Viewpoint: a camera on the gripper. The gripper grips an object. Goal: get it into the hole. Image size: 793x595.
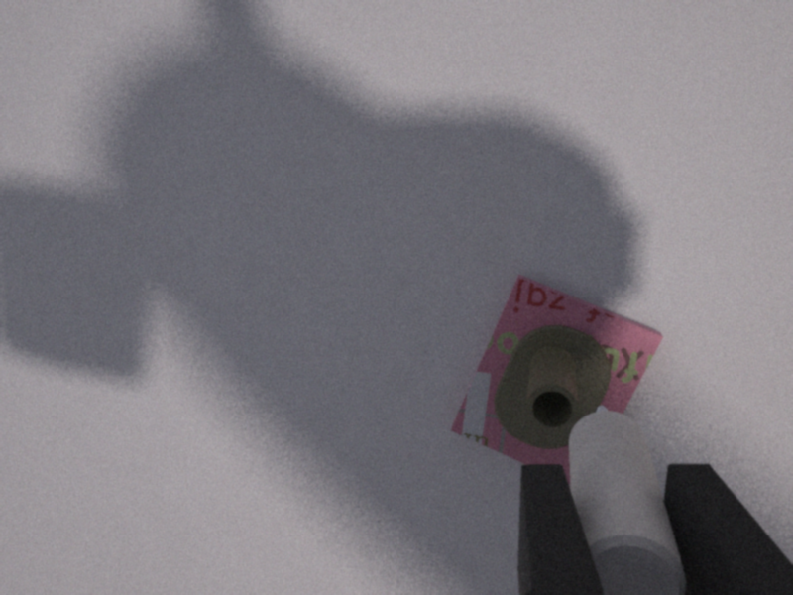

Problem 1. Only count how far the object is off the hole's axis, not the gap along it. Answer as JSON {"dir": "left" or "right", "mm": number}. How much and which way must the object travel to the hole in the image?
{"dir": "left", "mm": 11}
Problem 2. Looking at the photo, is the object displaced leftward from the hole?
No
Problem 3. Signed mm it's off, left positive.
-11 mm
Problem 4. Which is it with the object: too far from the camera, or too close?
Too close to the camera, 3 mm.
